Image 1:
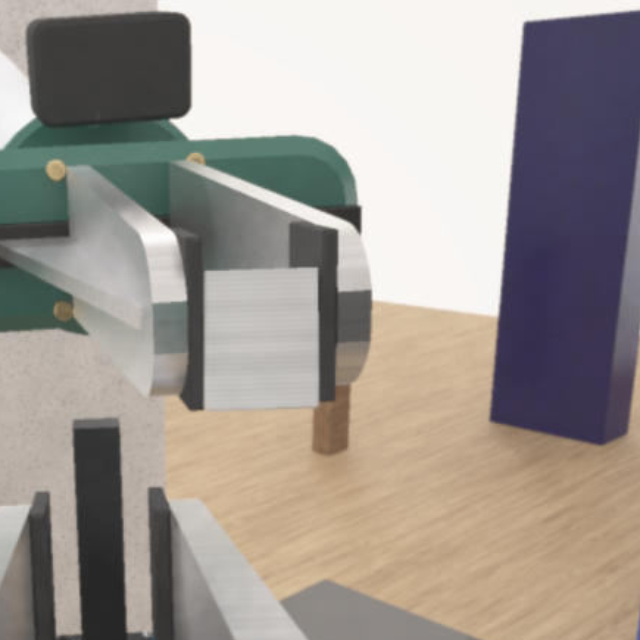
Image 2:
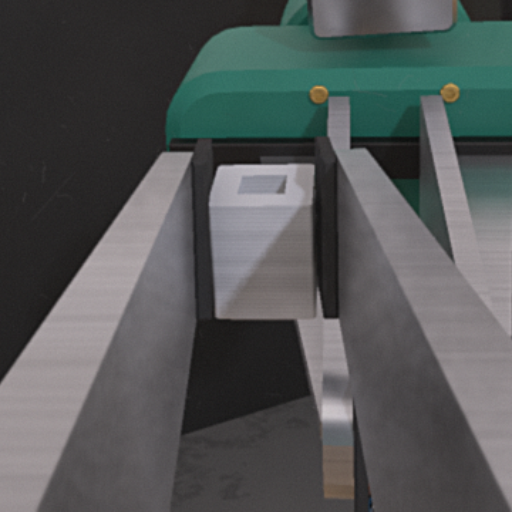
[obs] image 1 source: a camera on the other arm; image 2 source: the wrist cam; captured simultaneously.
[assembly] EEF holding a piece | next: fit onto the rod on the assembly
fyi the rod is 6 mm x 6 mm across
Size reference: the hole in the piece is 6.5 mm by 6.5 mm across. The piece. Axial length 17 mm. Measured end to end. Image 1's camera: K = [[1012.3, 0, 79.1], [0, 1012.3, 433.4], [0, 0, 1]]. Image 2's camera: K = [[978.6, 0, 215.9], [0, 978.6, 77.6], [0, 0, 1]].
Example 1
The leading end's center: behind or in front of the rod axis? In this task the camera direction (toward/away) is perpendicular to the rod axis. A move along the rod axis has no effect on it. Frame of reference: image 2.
In front

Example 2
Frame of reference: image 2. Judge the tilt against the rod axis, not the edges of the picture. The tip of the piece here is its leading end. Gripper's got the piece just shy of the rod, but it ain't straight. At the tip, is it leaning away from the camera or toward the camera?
Away

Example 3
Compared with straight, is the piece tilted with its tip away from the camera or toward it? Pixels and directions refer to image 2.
It's tilted with its tip away from the camera.

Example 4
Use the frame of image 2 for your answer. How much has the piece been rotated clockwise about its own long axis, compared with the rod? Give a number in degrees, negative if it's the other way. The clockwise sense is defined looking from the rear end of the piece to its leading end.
0
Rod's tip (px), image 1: (96, 423)
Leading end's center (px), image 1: (253, 405)
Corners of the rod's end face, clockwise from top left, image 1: (73, 419), (118, 417), (120, 426), (72, 428)
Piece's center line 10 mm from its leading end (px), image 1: (252, 329)
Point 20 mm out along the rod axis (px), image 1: (89, 266)
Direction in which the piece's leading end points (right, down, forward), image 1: [0.03, 0.99, 0.11]
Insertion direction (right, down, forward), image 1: [0.04, 0.98, 0.21]
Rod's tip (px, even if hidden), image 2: (413, 293)
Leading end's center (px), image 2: (268, 294)
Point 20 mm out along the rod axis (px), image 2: (413, 161)
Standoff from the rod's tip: 0.9 mm
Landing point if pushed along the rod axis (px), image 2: (268, 300)
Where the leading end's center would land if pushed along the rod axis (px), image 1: (253, 412)

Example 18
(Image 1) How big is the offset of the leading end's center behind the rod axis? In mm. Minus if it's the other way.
4.8

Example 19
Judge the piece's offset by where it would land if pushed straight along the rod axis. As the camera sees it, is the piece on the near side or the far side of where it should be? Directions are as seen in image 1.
the far side
